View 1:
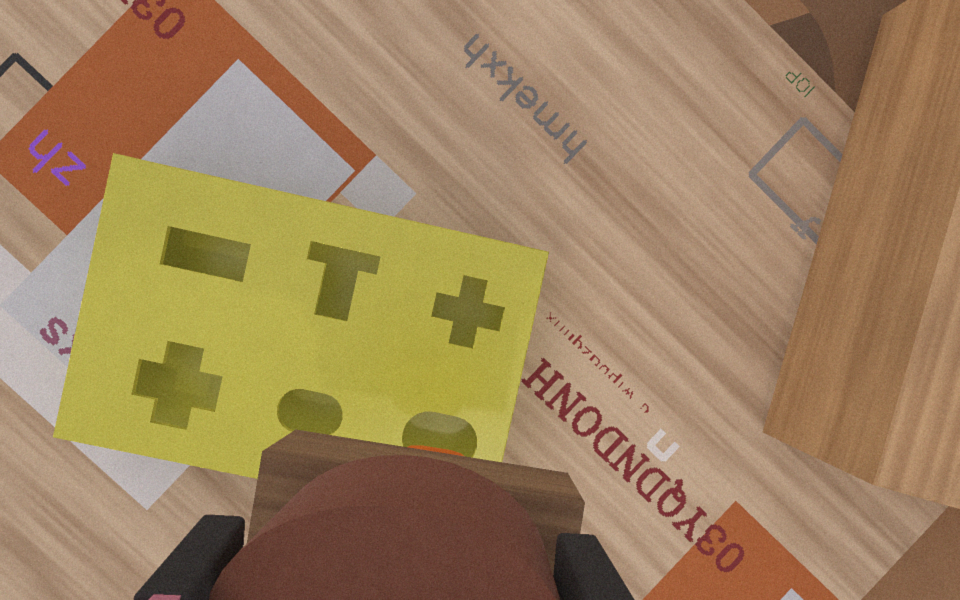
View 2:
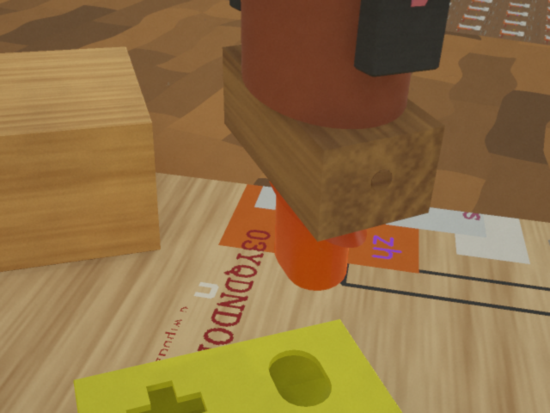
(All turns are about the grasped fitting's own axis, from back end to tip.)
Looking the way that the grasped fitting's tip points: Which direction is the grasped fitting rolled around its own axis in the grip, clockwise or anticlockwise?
Clockwise
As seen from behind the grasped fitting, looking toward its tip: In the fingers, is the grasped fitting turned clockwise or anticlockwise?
Clockwise
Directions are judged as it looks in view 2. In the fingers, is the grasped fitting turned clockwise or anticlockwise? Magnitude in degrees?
5° clockwise
